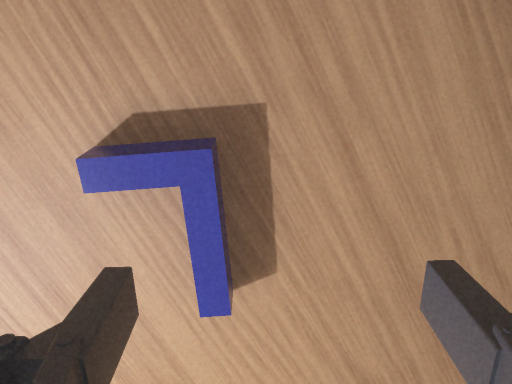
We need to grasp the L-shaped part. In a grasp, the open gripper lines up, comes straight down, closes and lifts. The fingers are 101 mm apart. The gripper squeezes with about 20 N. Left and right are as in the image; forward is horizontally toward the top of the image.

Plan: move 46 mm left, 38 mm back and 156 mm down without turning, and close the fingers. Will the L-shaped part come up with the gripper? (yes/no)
yes

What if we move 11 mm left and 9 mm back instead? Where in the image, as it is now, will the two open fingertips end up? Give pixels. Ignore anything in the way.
[107, 312] and [388, 306]

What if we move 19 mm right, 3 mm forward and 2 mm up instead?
[190, 286] and [482, 280]

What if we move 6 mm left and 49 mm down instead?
[151, 229] and [368, 225]

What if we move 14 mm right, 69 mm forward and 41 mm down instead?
[182, 76] and [443, 71]
